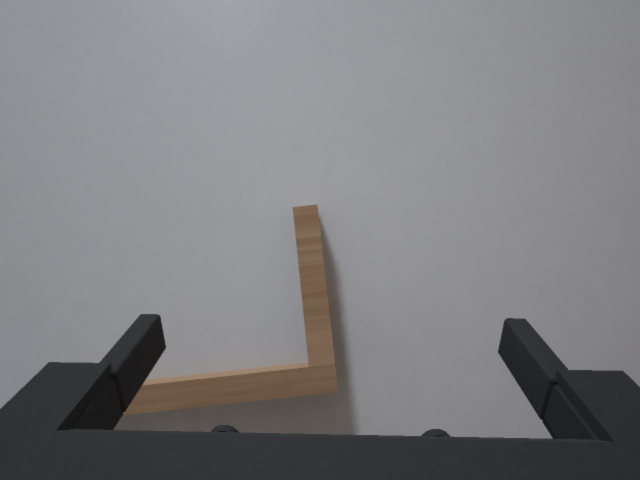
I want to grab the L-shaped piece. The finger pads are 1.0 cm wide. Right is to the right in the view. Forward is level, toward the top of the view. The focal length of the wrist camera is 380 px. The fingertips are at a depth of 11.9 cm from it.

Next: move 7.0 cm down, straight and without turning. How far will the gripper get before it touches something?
All the way

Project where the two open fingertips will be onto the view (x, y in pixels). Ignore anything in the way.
(225, 318) and (436, 320)
